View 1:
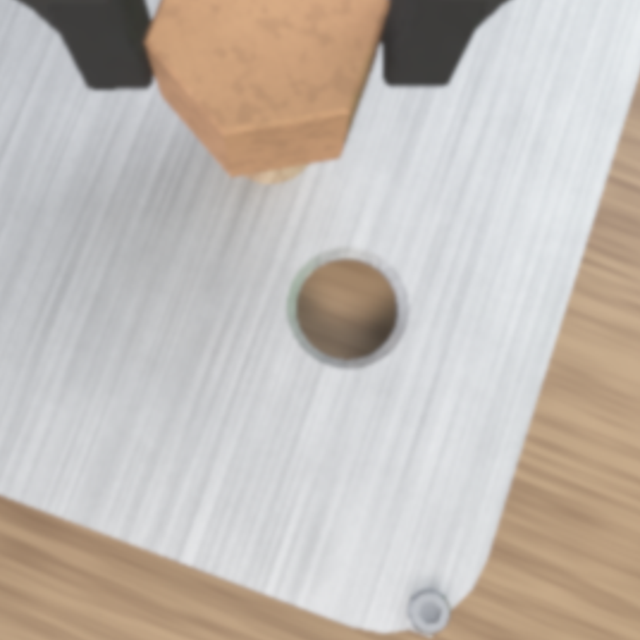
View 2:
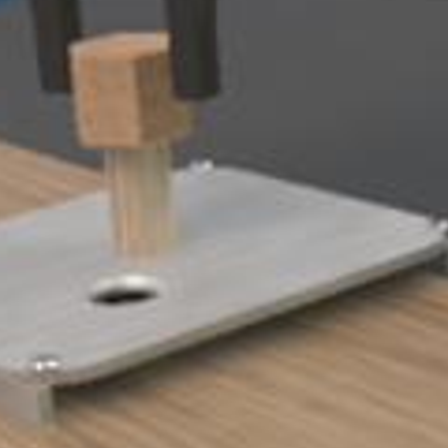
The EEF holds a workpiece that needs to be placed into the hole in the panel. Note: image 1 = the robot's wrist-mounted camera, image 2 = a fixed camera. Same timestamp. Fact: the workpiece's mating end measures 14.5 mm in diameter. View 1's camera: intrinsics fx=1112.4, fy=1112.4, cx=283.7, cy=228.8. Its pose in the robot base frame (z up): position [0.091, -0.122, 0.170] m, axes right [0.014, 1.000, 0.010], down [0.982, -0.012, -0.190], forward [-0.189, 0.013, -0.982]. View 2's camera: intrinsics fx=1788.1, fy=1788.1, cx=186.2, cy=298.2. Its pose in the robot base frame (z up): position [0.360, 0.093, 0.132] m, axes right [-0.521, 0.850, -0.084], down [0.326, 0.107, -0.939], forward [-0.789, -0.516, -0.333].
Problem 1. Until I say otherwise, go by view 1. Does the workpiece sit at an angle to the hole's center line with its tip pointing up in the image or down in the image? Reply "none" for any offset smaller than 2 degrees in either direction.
none

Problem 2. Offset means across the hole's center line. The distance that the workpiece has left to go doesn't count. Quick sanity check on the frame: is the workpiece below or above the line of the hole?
Above

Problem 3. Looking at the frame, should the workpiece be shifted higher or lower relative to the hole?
Lower
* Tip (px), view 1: x=270, y=136
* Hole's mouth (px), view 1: x=347, y=307
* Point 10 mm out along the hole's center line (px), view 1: x=352, y=298
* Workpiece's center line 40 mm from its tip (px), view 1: x=268, y=39
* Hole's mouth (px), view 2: x=123, y=290
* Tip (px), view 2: x=145, y=247
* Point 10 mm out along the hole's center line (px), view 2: x=118, y=245
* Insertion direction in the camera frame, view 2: [0.08, 0.94, 0.33]
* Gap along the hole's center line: 0.2 mm
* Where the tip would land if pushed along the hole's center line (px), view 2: x=145, y=248
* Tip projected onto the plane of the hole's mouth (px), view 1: x=270, y=136

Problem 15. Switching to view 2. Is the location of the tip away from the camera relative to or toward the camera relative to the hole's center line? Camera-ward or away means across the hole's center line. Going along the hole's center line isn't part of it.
Away

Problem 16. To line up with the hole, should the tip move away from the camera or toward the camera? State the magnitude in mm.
Toward, 27.2 mm
